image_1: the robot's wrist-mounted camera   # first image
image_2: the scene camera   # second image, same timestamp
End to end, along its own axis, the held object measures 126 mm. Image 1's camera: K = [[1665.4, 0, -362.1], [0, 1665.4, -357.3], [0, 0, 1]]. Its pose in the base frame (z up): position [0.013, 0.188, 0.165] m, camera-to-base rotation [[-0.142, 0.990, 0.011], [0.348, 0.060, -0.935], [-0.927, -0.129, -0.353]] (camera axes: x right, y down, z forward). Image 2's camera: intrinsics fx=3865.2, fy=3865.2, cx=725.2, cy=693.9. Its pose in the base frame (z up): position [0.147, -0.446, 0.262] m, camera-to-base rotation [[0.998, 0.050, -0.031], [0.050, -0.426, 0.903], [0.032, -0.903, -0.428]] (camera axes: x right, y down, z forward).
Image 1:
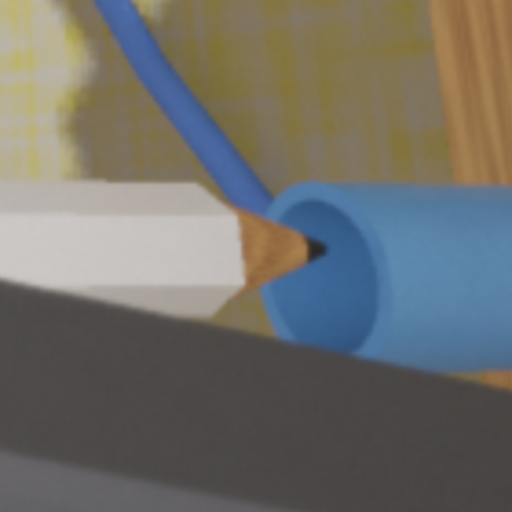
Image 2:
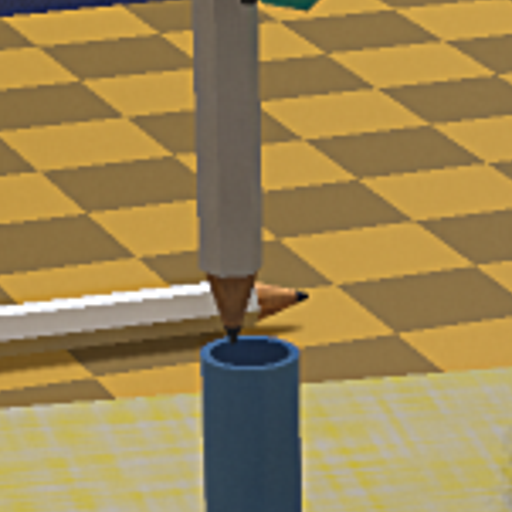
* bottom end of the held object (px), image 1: [323, 249]
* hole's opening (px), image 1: [321, 277]
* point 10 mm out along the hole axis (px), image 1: [220, 278]
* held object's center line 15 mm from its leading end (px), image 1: [168, 249]
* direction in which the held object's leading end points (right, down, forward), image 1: [0.93, 0.13, 0.35]
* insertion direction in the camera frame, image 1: [0.93, 0.13, 0.35]
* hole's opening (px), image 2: [250, 352]
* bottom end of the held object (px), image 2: [233, 342]
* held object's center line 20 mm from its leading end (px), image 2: [230, 212]
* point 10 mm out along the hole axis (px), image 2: [248, 288]
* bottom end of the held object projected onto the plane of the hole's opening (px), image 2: [233, 349]
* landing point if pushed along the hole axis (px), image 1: [334, 249]

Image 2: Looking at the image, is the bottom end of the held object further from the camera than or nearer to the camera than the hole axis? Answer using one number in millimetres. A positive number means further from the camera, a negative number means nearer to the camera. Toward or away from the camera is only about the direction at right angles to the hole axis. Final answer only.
1.3

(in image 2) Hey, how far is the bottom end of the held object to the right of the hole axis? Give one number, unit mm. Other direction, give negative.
-2.4

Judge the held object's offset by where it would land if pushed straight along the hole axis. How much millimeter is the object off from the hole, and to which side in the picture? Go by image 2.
2.4 mm to the left
